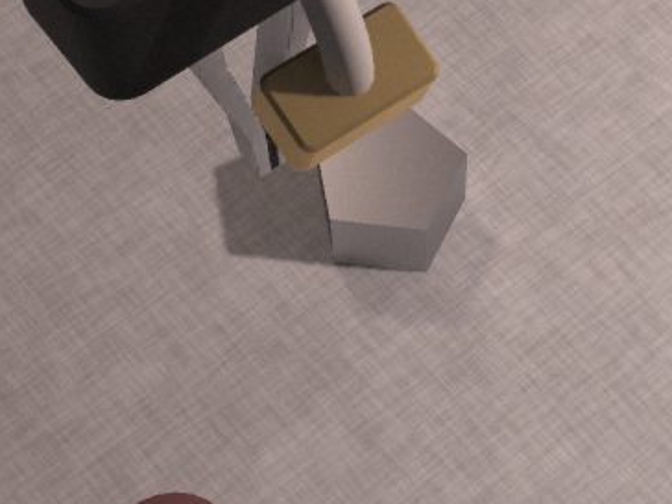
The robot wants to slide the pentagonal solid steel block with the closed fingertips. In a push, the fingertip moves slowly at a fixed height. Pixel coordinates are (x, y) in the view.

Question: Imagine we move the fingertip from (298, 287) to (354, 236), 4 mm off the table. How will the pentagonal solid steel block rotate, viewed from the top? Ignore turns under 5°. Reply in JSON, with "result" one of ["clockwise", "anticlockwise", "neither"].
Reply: {"result": "neither"}
